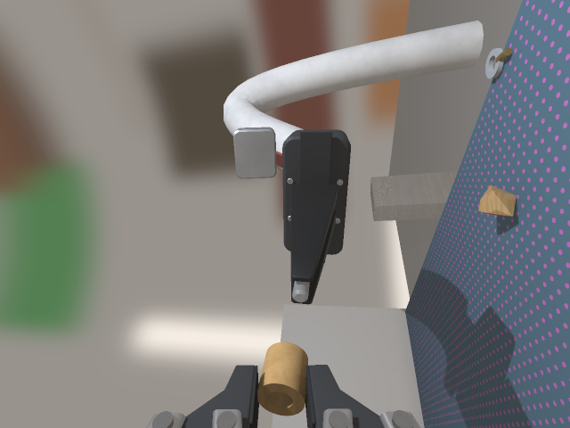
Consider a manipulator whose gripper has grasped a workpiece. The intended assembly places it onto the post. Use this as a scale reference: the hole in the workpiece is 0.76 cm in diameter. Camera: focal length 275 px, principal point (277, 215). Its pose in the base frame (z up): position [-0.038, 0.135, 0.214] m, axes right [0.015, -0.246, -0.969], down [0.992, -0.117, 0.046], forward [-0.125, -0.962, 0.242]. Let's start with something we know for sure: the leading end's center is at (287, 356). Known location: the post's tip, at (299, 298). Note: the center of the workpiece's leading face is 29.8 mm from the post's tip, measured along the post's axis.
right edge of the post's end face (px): (305, 298)
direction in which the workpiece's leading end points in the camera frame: [0.17, -0.40, 0.90]
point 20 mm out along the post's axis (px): (294, 333)
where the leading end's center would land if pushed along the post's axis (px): (296, 299)
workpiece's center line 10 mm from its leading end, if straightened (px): (282, 384)
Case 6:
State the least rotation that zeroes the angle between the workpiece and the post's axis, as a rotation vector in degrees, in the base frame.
[0, 0, 1]
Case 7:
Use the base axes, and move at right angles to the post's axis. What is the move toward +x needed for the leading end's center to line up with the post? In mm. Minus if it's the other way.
-0.5
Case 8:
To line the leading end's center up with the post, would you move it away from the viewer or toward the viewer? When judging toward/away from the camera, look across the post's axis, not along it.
toward
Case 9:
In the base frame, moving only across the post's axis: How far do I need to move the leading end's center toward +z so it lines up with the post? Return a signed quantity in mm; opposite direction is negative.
-1.6
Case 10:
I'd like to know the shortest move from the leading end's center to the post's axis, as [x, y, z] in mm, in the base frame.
[-0.5, 0.2, -1.6]
